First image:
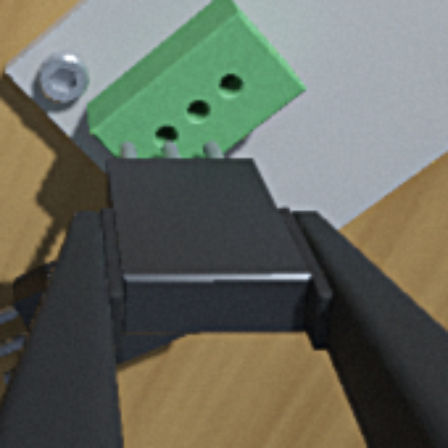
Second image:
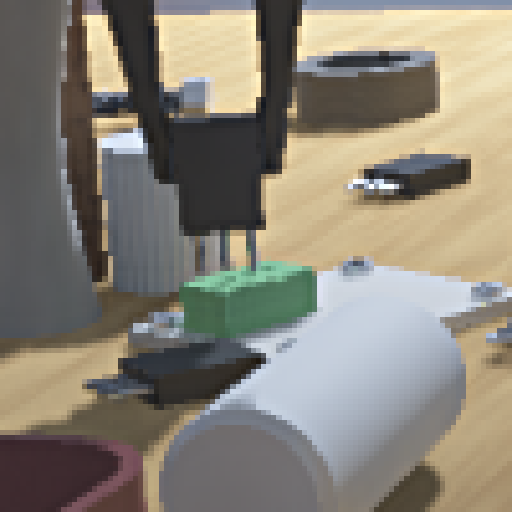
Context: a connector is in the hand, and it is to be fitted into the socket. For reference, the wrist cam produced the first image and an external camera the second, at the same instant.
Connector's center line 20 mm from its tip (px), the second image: (219, 169)
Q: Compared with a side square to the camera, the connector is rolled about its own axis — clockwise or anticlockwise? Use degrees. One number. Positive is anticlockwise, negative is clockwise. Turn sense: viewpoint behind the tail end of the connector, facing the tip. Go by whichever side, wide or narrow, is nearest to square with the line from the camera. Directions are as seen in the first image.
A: -16
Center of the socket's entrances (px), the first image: (198, 111)
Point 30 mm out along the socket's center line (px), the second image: (235, 124)
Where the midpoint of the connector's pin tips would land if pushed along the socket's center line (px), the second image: (228, 281)
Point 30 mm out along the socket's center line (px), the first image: (253, 250)
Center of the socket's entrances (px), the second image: (247, 275)
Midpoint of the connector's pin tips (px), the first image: (169, 148)
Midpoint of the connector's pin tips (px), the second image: (227, 271)
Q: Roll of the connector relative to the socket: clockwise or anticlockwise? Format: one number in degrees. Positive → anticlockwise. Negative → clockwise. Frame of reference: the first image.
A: -42
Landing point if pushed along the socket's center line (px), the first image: (166, 141)
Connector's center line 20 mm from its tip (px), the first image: (195, 239)
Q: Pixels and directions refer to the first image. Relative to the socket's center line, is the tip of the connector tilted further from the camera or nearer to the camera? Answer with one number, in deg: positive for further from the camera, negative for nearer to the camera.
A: 0
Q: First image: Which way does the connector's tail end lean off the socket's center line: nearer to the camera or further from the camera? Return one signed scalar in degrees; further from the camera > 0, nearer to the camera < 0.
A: 0
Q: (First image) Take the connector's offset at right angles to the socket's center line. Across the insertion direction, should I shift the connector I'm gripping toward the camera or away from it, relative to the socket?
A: I should shift it toward the camera.
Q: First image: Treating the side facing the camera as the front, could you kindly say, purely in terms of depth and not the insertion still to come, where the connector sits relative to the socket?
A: Behind it
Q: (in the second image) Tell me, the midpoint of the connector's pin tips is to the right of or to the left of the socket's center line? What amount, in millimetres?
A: 3.8 mm left
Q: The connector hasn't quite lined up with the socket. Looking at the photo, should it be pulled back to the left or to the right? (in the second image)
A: It should be pulled back to the right.
